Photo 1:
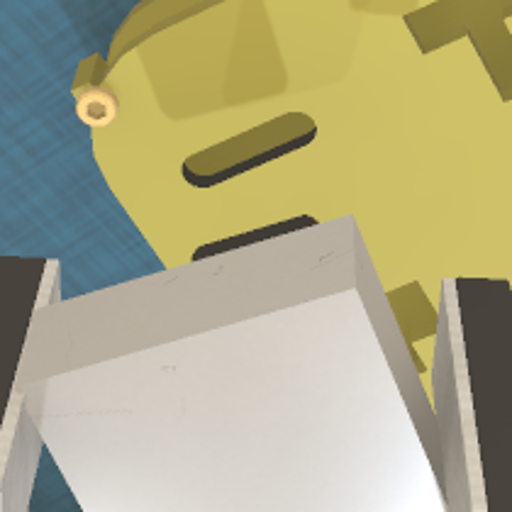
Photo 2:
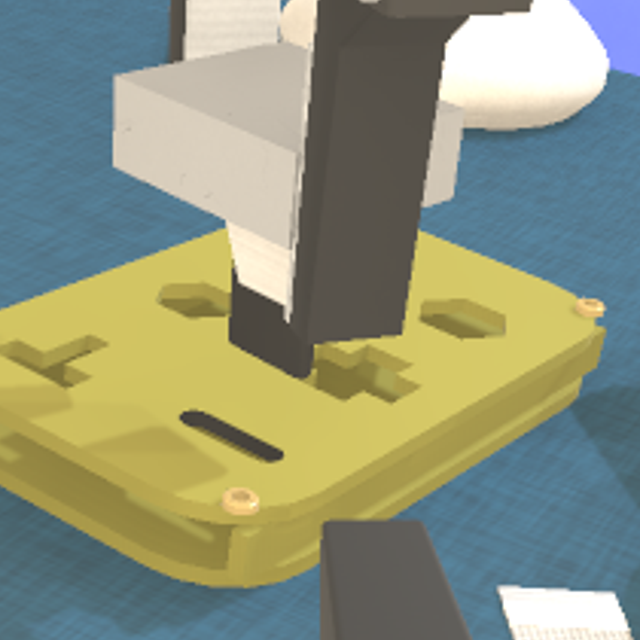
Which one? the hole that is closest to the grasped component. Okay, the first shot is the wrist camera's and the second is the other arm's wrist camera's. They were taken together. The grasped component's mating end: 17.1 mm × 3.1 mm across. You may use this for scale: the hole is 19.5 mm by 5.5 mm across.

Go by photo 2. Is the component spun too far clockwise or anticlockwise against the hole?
clockwise

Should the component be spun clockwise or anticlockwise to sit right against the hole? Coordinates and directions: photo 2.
anticlockwise

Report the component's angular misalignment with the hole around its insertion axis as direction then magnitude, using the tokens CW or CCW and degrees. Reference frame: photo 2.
CW 8

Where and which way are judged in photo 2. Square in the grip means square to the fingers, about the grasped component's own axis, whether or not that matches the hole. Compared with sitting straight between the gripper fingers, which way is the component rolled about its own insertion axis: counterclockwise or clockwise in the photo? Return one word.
counterclockwise

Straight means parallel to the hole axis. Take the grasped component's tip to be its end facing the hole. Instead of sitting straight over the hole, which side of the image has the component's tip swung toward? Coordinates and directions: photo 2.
Right

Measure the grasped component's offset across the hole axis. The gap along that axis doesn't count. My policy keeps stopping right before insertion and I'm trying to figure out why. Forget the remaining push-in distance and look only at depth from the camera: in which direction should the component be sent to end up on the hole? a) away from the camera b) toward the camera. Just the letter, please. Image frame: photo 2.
b

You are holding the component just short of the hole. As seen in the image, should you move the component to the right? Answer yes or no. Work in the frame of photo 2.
No

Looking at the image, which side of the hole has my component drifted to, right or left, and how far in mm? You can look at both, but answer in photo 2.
Right, 4 mm

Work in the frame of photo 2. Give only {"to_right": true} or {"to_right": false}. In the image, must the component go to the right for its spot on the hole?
{"to_right": false}
